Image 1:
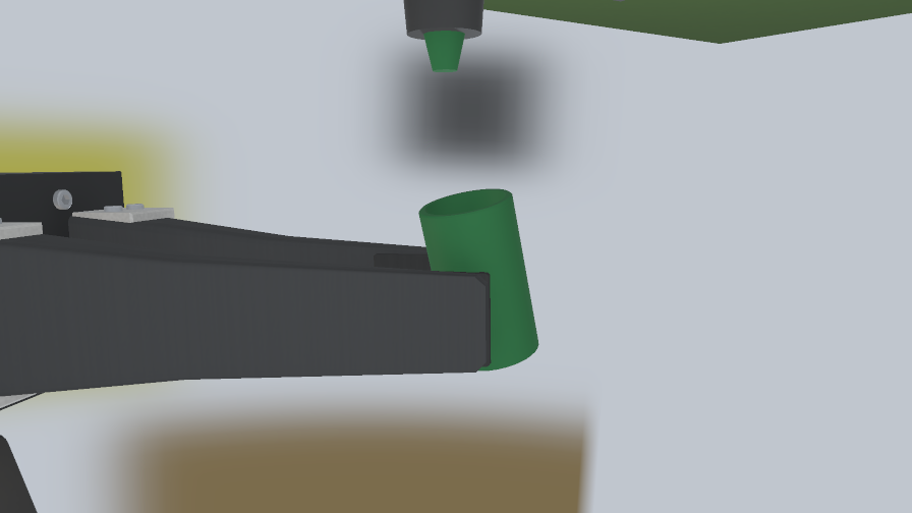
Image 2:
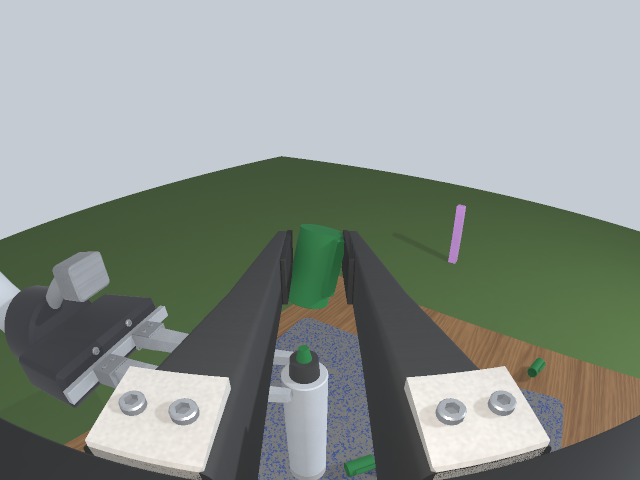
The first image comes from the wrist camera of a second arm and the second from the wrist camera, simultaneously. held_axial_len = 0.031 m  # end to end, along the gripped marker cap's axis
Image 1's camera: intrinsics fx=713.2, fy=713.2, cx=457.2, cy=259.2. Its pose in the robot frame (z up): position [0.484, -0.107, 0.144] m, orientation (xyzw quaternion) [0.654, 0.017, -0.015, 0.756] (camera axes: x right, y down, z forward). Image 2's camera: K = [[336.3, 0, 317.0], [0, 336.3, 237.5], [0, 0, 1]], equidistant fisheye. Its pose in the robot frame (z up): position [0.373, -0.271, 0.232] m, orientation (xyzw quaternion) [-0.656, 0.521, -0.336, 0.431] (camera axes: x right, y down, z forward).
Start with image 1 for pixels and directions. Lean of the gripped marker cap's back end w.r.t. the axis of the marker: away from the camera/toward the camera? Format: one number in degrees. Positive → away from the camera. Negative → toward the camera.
+9.9
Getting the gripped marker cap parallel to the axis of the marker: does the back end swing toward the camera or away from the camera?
Toward
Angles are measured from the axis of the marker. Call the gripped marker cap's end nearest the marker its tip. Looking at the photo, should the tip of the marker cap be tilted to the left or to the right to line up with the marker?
To the right.
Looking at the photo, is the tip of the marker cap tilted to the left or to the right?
To the left.
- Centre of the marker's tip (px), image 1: x=444, y=70
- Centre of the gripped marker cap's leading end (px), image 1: x=464, y=201
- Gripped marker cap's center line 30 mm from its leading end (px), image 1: x=493, y=347
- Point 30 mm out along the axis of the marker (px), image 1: x=447, y=237
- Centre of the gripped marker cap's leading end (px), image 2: x=307, y=299
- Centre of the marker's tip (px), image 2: x=303, y=347
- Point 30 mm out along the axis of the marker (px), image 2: x=302, y=290
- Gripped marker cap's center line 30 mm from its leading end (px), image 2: x=322, y=231
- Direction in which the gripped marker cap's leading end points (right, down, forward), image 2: [-0.21, 0.96, 0.21]
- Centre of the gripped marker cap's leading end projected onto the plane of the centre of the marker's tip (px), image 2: x=307, y=343
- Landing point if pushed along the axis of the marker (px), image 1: x=463, y=71
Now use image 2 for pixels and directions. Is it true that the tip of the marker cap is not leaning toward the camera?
No
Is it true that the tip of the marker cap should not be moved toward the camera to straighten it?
Yes
